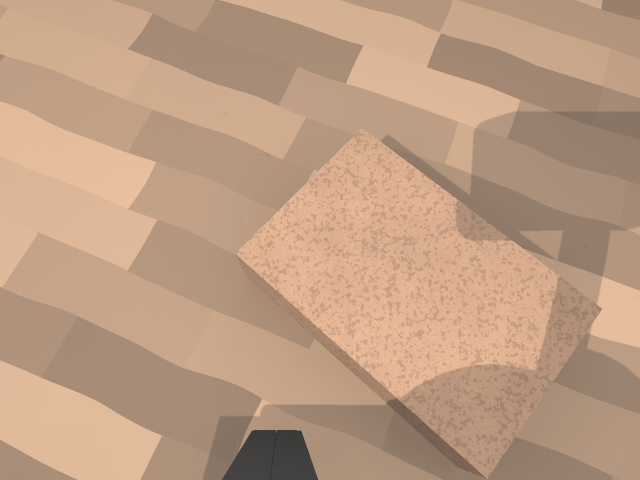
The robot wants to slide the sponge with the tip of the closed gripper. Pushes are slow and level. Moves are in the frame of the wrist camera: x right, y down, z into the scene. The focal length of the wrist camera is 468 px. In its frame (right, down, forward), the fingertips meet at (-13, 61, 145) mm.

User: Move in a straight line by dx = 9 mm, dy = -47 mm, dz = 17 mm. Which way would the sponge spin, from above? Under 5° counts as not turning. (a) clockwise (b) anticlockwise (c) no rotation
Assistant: a

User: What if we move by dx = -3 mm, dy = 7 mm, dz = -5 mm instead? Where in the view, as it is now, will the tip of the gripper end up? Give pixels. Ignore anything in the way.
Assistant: (265, 467)
